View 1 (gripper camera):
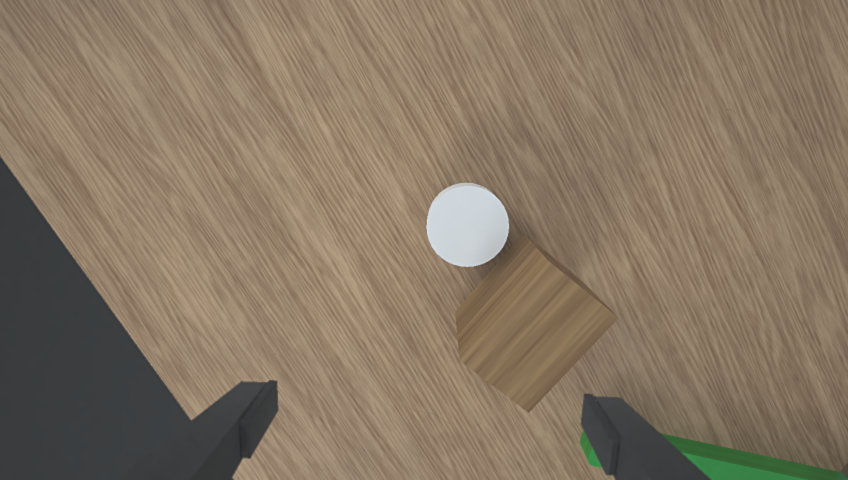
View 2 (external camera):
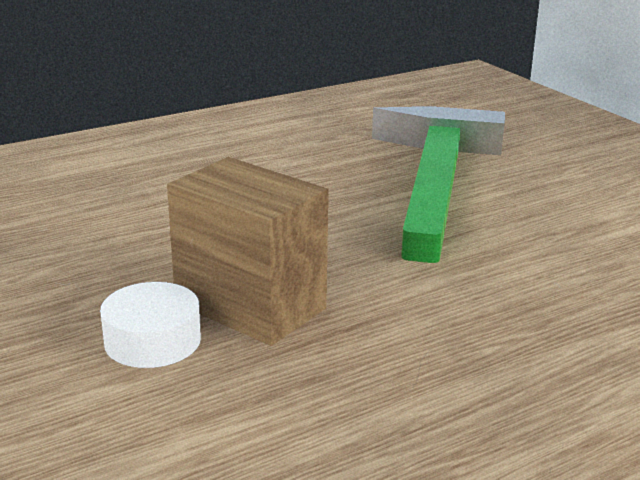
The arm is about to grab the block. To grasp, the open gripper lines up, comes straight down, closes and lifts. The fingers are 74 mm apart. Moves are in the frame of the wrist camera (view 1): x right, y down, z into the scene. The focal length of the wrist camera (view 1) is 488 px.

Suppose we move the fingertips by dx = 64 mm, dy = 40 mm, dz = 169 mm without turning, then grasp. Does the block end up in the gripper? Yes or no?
No

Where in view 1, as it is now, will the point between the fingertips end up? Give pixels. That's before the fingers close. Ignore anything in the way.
(534, 373)
